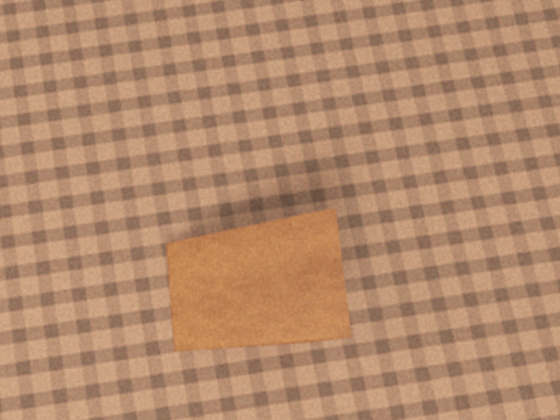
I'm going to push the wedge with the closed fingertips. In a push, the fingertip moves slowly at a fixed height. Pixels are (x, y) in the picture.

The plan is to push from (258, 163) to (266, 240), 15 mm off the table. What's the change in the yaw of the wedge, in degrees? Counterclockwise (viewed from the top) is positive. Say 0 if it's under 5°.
0
